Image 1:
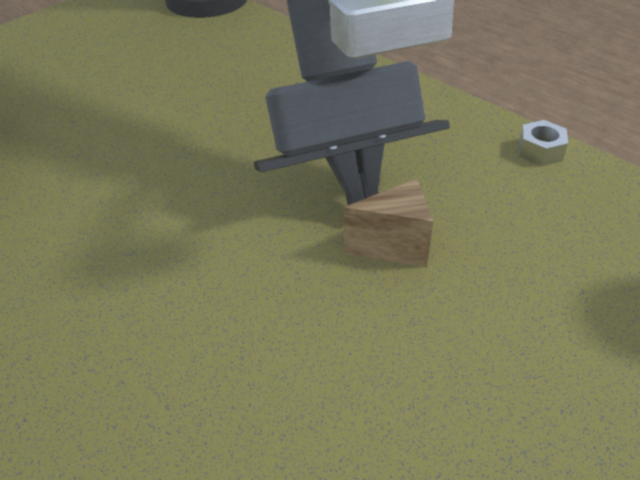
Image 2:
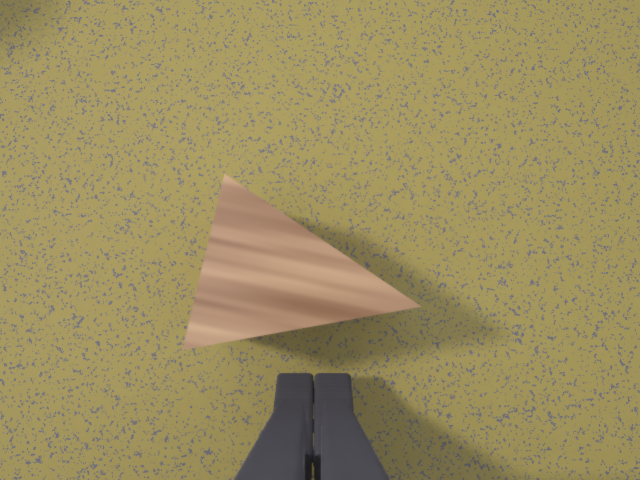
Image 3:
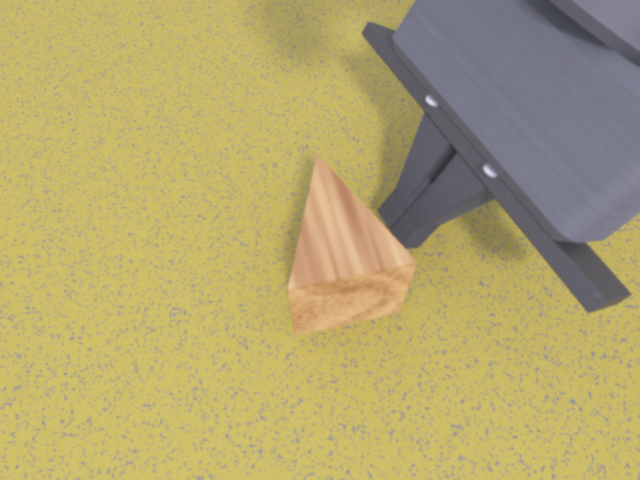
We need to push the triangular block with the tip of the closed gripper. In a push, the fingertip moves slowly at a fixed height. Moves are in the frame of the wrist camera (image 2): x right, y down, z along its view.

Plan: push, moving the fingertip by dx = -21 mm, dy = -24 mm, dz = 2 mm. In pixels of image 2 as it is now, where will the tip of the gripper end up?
(241, 301)

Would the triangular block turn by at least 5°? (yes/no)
yes
